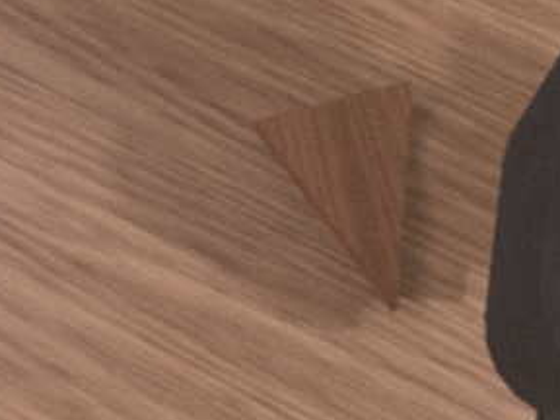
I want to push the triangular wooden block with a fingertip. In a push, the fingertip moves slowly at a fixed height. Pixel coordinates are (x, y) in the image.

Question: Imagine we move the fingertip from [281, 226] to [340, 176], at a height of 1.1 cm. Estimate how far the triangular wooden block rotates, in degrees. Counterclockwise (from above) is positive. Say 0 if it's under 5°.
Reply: 0
